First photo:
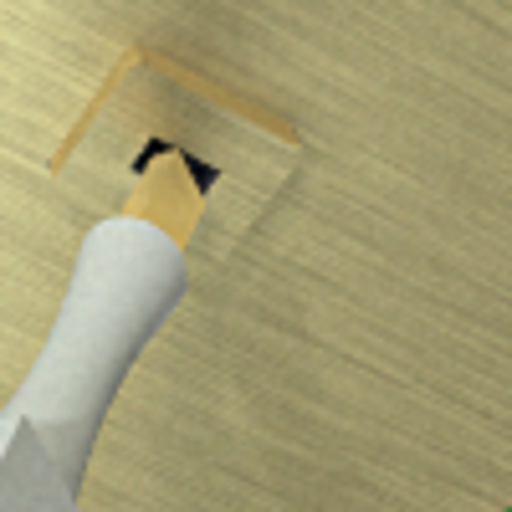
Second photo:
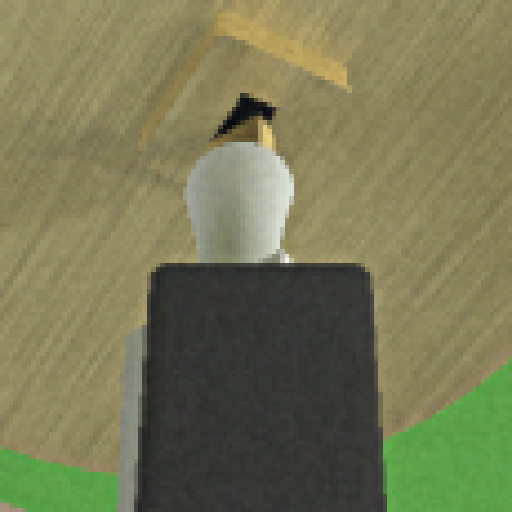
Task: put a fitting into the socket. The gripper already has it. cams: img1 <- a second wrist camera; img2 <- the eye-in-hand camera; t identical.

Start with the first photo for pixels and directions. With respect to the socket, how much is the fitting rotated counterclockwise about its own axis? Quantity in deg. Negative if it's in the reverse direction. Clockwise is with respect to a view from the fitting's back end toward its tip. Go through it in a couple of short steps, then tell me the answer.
Across its tip, its midline runs from (165, 151) to (193, 208)
Matched to the socket, that would run from (152, 160) to (206, 199)
So it's rolled about 30° clockwise
=> -30

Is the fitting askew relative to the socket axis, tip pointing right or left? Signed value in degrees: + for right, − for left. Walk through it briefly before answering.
Tip at (179, 180)
30 mm back along its center line: (64, 400)
If it were straight, that would be at (217, 419)
The difference has a component of 148.3 px left
At about 15.69 px/mm, that's 148.3 / 15.69 = 9.5 mm
Its back end leans asin(9.5 / 30) = 18° that way, so its tip points right
=> +18

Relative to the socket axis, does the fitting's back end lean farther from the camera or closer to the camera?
closer
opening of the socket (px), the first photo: (175, 170)
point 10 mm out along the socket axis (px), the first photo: (186, 241)
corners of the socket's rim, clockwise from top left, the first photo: (153, 139), (217, 172), (196, 201), (133, 168)
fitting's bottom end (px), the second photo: (239, 138)
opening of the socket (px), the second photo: (241, 127)
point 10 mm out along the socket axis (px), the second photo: (241, 204)
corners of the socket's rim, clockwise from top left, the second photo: (243, 96), (273, 109), (240, 158), (210, 145)
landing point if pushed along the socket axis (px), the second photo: (239, 130)
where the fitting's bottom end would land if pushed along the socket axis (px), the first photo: (178, 172)

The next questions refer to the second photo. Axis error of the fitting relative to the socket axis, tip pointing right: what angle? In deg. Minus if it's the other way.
0
